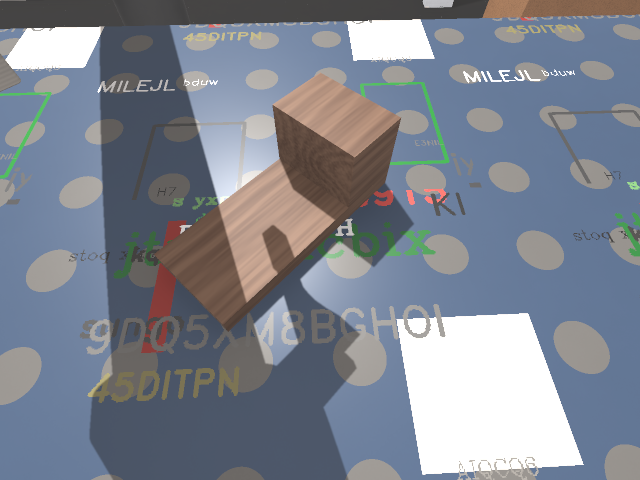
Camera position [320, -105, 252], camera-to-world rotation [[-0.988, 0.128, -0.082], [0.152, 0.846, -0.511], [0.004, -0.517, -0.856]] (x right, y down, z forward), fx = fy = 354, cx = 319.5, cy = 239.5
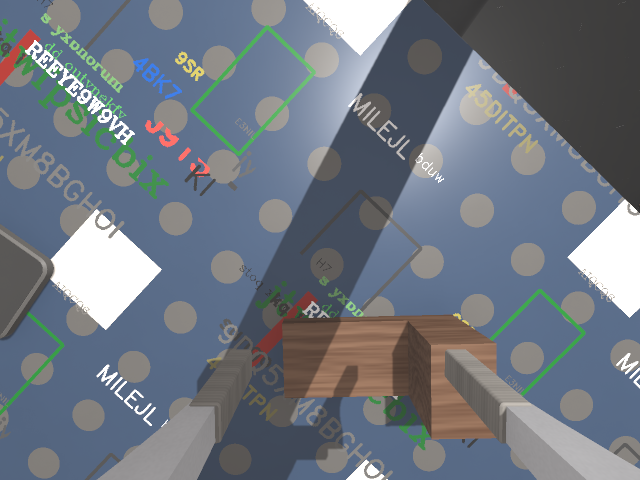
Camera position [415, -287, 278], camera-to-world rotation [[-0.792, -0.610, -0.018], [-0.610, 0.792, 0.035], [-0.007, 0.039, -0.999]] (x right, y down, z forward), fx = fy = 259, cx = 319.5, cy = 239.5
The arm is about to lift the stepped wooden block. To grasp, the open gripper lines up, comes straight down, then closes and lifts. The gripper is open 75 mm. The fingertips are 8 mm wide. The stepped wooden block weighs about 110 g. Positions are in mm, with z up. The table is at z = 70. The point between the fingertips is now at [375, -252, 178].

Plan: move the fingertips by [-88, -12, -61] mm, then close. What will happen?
It's held firmly, and lifts cleanly.
